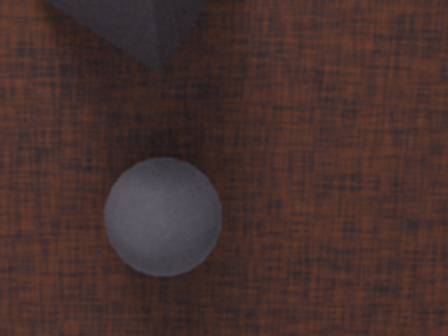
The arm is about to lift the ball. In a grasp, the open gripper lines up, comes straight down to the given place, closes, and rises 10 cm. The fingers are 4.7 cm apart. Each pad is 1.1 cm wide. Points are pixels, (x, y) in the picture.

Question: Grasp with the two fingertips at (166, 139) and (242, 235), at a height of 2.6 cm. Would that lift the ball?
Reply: No
